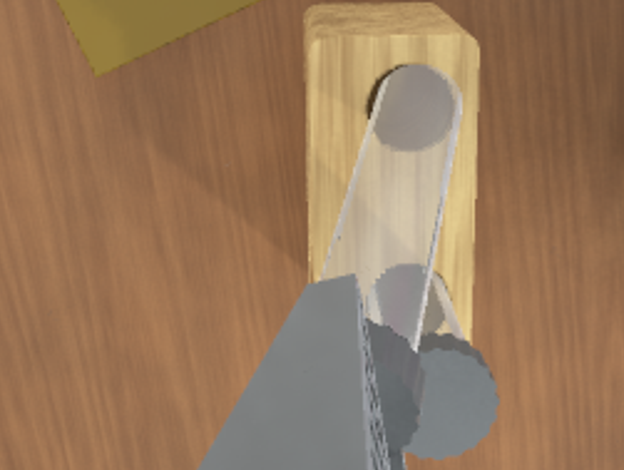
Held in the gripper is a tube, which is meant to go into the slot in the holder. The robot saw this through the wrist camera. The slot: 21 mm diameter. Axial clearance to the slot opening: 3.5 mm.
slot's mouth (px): (410, 108)
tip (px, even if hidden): (420, 101)
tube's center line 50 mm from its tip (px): (391, 217)
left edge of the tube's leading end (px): (382, 97)
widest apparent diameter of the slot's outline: 88 px
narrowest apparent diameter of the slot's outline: 84 px
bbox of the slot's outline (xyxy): [367, 65, 453, 150]
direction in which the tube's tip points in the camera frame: [0.18, -0.59, 0.78]
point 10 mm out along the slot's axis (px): (415, 116)
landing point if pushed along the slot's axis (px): (418, 98)
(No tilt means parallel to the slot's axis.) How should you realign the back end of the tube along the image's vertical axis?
Tilt it up
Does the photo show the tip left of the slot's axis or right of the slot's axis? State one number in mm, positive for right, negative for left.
1.9
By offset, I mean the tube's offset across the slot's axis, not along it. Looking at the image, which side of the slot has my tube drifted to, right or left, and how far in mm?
Right, 1.9 mm
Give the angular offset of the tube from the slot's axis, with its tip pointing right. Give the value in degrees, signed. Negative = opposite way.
12
